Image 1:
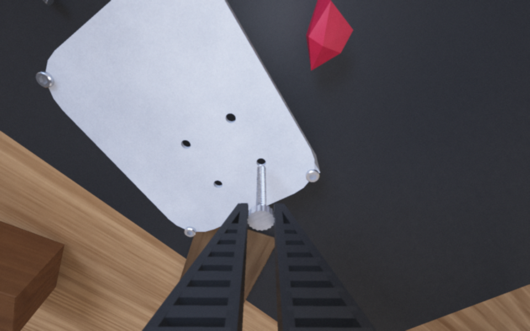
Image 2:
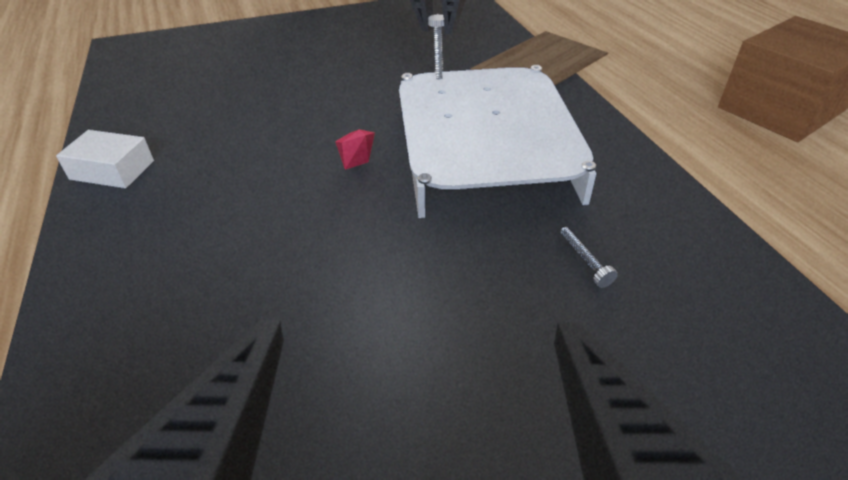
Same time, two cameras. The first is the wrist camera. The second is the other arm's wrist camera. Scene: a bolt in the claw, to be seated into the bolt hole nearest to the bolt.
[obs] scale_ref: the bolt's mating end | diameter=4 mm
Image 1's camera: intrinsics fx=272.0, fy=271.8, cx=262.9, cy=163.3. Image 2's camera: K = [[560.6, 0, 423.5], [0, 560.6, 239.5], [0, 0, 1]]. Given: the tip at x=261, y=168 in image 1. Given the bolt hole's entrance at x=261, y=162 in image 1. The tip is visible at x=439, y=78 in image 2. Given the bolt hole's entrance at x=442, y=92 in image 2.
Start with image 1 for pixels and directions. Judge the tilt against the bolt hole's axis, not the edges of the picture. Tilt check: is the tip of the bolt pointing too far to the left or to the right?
left
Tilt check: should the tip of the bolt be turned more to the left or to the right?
right
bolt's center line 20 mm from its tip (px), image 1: x=261, y=196
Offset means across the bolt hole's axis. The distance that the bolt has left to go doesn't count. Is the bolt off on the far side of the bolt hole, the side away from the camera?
No
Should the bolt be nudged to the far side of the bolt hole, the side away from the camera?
Yes
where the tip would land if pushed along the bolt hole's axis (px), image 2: x=439, y=93
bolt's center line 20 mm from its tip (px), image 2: x=438, y=42
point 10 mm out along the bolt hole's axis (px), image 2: x=442, y=75
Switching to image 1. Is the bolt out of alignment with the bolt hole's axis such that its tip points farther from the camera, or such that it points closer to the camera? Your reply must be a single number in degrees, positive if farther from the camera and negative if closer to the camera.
-3
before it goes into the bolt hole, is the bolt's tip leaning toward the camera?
yes
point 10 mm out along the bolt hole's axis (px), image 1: x=259, y=173
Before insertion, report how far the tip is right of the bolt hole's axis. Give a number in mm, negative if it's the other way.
0
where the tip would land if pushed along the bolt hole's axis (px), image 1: x=262, y=158
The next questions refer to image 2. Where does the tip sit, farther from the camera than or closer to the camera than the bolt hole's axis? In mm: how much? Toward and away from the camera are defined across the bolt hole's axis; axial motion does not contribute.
2 mm closer
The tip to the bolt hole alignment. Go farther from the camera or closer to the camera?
farther
